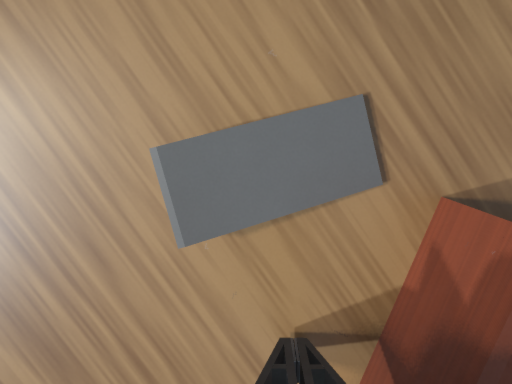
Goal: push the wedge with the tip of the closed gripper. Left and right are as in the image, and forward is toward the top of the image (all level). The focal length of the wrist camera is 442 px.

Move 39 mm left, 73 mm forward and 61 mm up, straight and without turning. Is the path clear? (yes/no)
yes
